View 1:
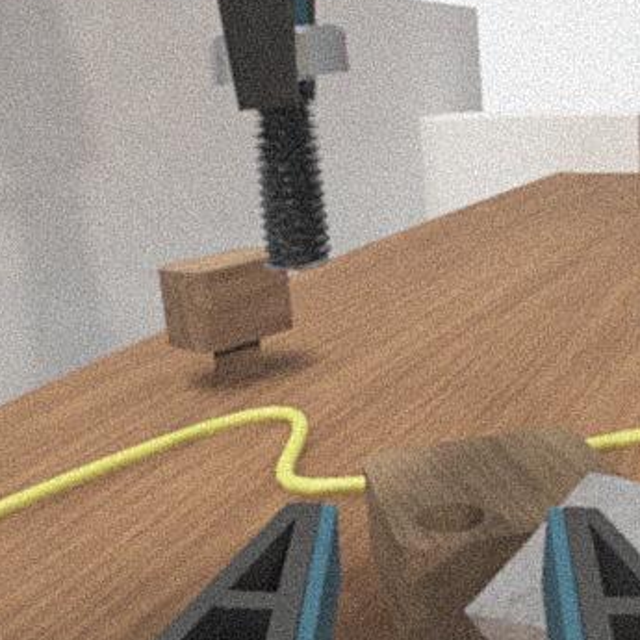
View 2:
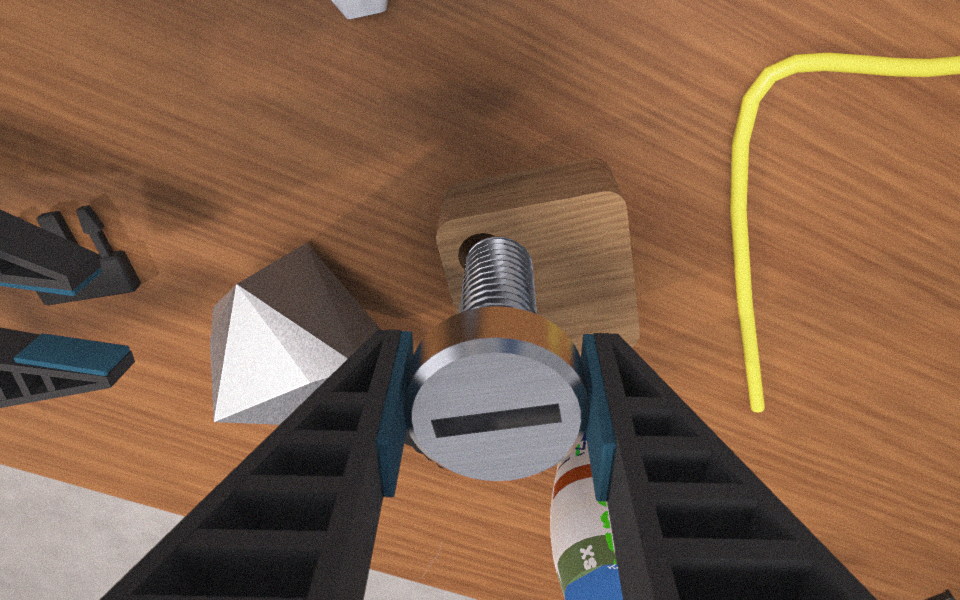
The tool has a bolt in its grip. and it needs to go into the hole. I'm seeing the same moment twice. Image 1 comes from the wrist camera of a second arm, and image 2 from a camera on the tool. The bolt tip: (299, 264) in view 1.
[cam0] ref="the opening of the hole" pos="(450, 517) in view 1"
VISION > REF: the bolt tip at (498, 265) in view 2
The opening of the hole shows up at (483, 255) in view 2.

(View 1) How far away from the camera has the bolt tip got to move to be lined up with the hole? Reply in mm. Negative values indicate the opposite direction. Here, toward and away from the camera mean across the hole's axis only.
-6.0
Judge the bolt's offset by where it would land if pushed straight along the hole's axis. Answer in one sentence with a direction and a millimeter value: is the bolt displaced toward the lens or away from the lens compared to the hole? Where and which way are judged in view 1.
It is displaced 6.0 mm away from the lens.
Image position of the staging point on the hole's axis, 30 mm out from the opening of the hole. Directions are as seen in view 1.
(443, 400)
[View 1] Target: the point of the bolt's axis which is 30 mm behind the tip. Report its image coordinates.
(286, 133)
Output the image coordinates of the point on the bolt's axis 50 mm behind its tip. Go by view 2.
(496, 408)
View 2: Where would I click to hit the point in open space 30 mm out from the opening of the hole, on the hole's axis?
(481, 302)
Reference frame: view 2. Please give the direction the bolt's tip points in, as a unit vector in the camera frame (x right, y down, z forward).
[0.02, -0.52, 0.85]
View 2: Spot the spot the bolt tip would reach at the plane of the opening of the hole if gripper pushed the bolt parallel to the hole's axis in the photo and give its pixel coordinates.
(496, 169)
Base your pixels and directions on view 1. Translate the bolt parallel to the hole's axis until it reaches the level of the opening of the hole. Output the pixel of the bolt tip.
(327, 518)
